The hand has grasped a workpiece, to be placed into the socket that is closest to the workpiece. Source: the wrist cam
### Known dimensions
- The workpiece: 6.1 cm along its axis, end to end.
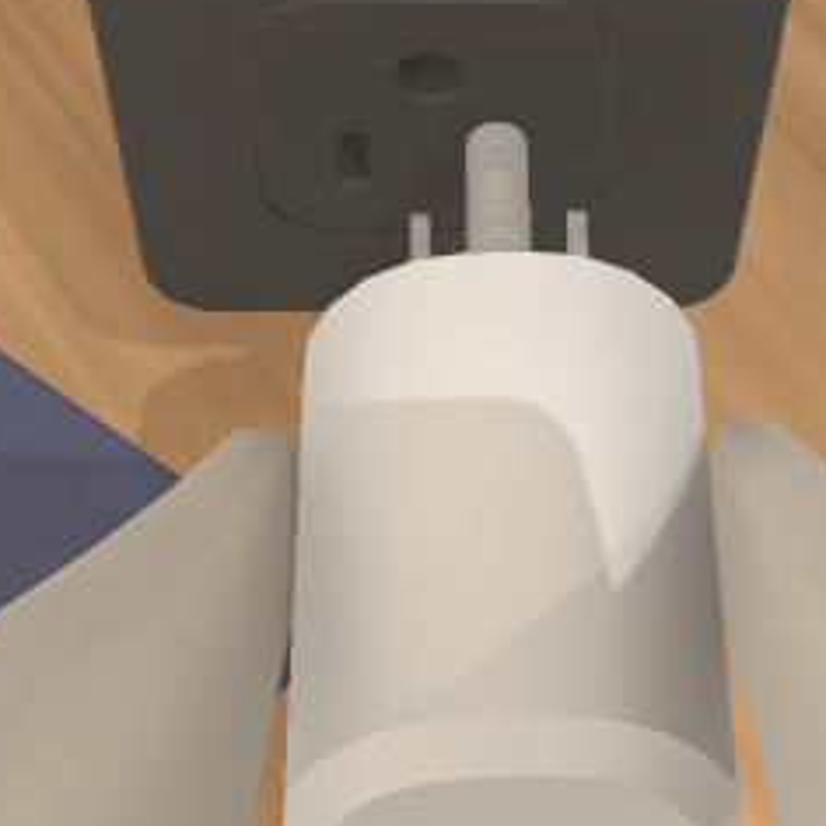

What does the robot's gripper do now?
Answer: Swing the workpiece's back end 9.9 deg to the far side, pivoting on its tip. Shift the workpiece 5.4 mm left. Then slide it straight in.
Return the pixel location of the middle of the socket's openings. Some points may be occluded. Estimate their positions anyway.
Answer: (430, 123)
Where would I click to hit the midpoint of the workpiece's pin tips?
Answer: (497, 193)
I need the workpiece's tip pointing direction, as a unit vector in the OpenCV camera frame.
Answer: [-0.02, -0.79, 0.61]
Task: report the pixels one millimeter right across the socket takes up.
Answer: 12.2
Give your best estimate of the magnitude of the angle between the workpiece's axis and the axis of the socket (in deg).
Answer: 9.9
